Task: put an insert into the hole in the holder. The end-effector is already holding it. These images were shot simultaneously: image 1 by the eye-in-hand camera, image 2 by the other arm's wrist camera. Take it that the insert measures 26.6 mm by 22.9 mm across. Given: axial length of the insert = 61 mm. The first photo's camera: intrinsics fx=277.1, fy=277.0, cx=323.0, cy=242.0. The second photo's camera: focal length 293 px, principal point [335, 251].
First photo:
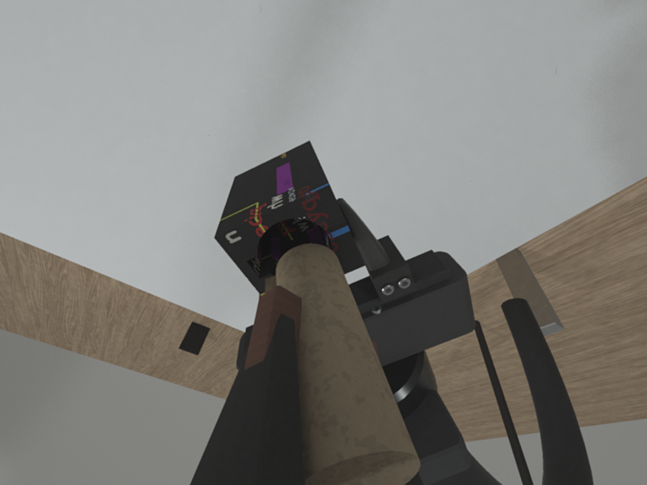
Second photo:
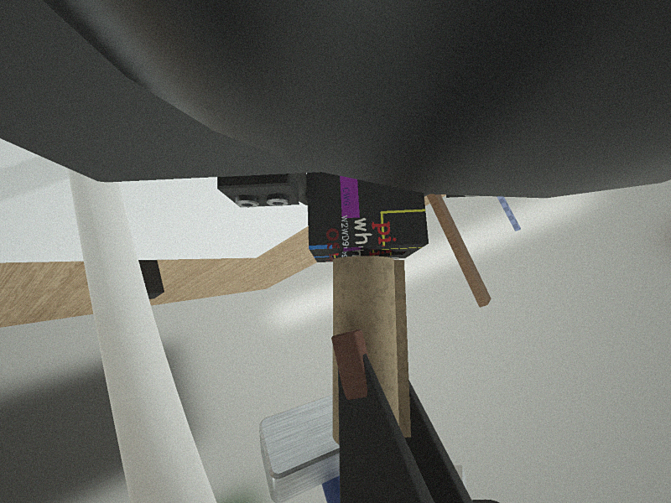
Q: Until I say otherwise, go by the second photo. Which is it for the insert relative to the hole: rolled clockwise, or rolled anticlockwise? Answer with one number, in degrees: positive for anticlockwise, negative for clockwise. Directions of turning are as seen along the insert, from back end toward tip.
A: -7

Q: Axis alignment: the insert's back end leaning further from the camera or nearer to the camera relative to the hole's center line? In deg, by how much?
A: 0°

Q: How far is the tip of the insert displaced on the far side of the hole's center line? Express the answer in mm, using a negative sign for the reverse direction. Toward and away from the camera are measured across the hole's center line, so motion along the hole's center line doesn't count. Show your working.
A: The second photo: tip at [363, 260], hole at [363, 254]
The first photo: tip at [308, 270], hole at [295, 251]
Let g be the gap along the axis, d the offset away from the second photo's camera, and s the offset to the right in the second photo
s ≈ -0.4 mm
In the second photo it looks 2.0 mm out along the axis: 0.99 g + 0.15 d = 2.0
In the first photo it looks 7.4 mm out along the axis: 0.57 g - 0.74 d + 0.36 s = 7.4
Solving: g = 3.2 mm, d = -7.7 mm
=> -7.7
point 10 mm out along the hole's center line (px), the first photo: [297, 269]
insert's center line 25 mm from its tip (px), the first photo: [320, 324]
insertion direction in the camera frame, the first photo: [-0.15, -0.54, 0.83]
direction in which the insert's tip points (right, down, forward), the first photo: [-0.19, -0.52, 0.83]
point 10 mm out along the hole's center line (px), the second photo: [365, 279]
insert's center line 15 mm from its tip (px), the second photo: [363, 300]
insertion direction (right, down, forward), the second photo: [-0.04, -0.99, 0.16]
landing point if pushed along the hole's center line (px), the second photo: [362, 252]
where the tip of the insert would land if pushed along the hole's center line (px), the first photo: [307, 265]

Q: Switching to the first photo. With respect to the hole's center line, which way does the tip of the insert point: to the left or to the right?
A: left

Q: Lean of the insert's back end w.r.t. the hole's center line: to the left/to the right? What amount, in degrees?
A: 2° right
